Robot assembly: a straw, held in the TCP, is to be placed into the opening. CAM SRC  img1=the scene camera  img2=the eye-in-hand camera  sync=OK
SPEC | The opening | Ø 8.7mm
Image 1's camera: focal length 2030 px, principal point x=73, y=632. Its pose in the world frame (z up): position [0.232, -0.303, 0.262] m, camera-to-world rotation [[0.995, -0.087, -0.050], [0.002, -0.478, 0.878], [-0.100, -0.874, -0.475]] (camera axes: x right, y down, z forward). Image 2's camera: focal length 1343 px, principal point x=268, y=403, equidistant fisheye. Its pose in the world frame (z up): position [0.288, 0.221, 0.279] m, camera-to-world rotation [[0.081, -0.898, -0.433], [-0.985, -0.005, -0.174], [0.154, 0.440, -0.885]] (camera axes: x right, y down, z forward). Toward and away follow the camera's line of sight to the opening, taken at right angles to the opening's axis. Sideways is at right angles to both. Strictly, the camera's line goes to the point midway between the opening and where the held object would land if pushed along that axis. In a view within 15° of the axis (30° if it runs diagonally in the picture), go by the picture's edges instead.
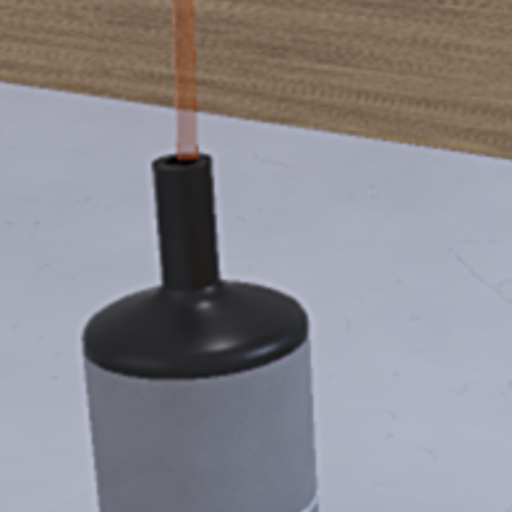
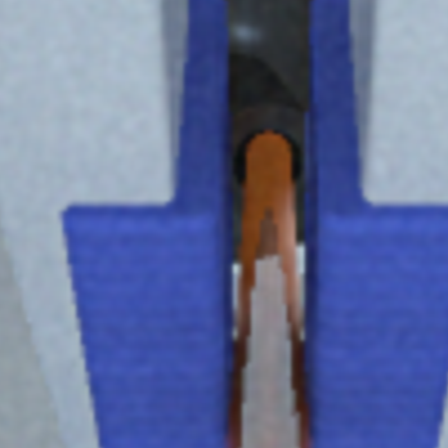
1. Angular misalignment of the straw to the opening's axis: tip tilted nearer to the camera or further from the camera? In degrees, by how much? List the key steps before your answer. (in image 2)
Tip at x=268, y=153
50 mm back along its center line: x=268, y=277
If it were straight, that would be at x=357, y=309
The difference has a component of 67.7 px nearer to the camera
At about 10.58 px/mm, that's 67.7 / 10.58 = 6.4 mm
Its rear end leans asin(6.4 / 50) = 7° that way, so its tip points further from the camera
=> 7° further

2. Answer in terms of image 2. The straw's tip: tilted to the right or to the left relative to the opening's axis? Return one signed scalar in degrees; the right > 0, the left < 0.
6
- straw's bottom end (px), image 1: x=187, y=158
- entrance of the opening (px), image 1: x=181, y=161
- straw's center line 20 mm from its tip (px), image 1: x=185, y=74
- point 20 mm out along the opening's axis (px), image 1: x=175, y=79
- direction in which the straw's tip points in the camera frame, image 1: [0.05, 0.94, 0.33]
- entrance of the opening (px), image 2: x=267, y=164
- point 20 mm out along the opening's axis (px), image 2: x=296, y=215
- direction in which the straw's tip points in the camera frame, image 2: [0.00, -0.39, 0.92]
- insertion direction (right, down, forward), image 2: [-0.15, -0.44, 0.88]
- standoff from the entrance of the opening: 0.6 mm
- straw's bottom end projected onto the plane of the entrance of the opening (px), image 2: x=268, y=152
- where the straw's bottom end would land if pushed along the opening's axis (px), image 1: x=187, y=160
